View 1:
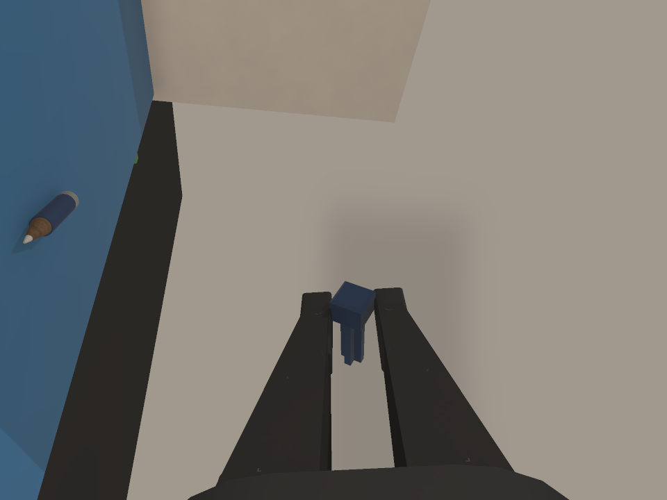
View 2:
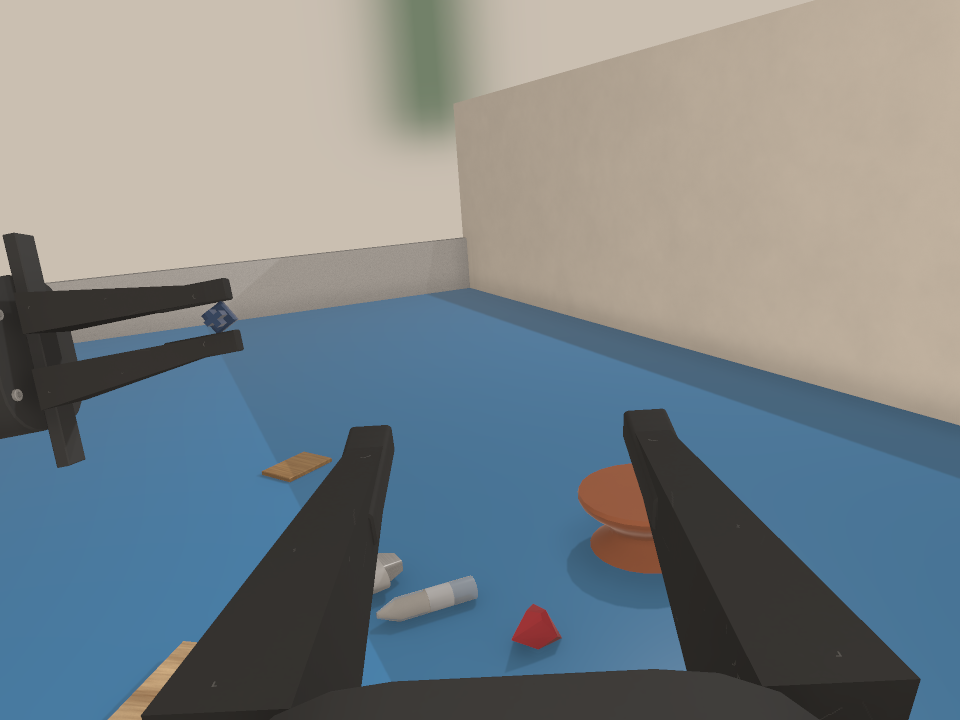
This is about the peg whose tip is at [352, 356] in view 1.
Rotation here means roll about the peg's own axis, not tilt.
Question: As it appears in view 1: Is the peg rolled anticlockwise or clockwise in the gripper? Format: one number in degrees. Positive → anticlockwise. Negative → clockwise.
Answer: -28.5
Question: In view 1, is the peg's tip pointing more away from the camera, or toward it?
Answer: Away
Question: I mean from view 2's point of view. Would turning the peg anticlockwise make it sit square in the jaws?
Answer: No
